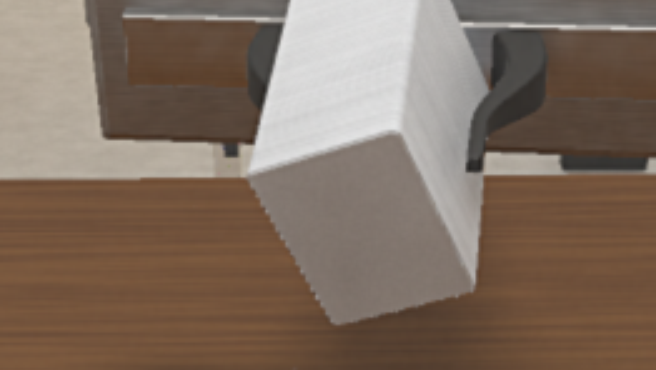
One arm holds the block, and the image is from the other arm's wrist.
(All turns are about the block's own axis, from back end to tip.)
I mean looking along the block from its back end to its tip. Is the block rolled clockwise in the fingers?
yes
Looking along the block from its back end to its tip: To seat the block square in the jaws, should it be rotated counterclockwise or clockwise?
counterclockwise
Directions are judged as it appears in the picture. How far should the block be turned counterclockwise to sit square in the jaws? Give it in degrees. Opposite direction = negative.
-22
